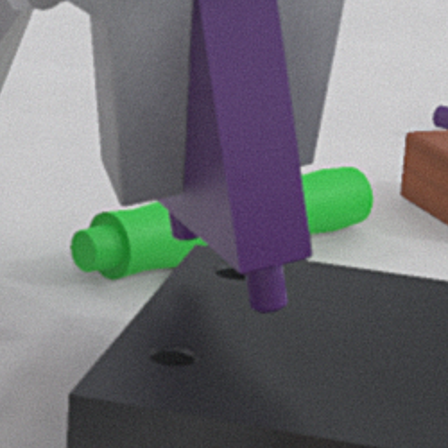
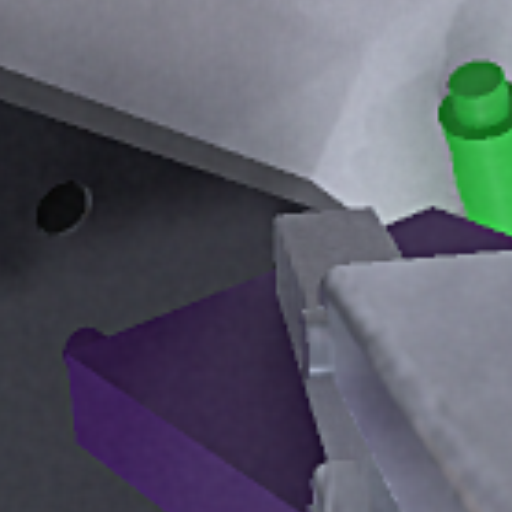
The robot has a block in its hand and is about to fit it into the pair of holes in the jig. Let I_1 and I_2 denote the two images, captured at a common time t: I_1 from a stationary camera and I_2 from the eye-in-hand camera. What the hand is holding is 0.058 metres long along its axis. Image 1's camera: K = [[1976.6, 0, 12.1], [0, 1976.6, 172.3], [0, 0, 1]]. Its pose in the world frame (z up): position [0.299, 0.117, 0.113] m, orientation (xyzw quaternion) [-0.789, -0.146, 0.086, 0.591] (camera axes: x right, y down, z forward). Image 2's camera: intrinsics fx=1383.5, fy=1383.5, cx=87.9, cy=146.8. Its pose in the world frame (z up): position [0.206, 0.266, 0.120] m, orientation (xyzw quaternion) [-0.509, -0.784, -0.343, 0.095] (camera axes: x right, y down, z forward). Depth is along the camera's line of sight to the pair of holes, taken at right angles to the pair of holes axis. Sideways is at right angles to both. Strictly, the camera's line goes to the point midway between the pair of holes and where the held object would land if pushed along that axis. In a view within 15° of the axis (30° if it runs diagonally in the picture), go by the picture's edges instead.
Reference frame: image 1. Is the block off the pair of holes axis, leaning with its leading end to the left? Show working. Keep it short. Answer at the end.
Leading end at [226, 270]
30 mm back along its center line: [195, 66]
If it were straight, that would be at [241, 64]
The difference has a component of 45.5 px to the left
At about 7.29 px/mm, that's 45.5 / 7.29 = 6.2 mm
Its back end leans asin(6.2 / 30) = 12° that way, so its leading end points to the right
Final answer: No
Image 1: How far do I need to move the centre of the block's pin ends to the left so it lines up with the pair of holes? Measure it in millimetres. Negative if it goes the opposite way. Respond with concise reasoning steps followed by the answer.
Leading end at [226, 270], pair of holes at [206, 312]
Gap along the axis ≈ 5.9 mm
Pushed straight in, it lands at [223, 309]
Its miss has a component of 16.9 px to the right
Scale that way ≈ 7.05 px/mm
Offset = 16.9 / 7.05 = 2.4 mm
Final answer: 2.4
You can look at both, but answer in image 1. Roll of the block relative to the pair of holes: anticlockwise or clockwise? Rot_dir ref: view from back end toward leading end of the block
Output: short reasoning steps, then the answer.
Across its leading end, its midline runs from [210, 274] to [242, 266]
Matched to the pair of holes, that would run from [210, 271] to [242, 269]
So it's rolled about 32° anticlockwise
Final answer: Anticlockwise
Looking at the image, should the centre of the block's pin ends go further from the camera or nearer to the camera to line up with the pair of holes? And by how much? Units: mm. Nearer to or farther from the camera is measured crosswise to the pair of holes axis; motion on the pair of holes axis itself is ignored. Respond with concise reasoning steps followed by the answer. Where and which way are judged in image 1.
Image 1: leading end at [226, 270], pair of holes at [206, 312]
Image 2: leading end at [219, 291], pair of holes at [185, 245]
Let g be the gap along the axis, d the offset away from image 1's camera, and s the offset to the right in image 1
s ≈ 2.4 mm
In image 1 it looks 6.1 mm out along the axis: 0.94 g + 0.35 d = 6.1
In image 2 it looks 1.3 mm across the axis (down is positive): -0.51 d + 0.86 s = 1.3
Solving: g = 5.9 mm, d = 1.5 mm
Final answer: 1.5 mm nearer
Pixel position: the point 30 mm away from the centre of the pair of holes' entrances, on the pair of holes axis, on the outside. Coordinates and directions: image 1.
[220, 108]
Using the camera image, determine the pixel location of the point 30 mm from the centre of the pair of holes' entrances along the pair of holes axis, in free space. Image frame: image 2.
[357, 399]
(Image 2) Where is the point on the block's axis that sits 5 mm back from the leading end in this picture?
[248, 306]
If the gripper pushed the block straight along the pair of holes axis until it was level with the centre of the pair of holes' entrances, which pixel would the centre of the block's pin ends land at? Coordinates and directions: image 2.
[190, 264]
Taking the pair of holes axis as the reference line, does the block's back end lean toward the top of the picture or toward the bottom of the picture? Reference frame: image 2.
Up
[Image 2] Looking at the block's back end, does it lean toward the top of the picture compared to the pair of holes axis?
Yes
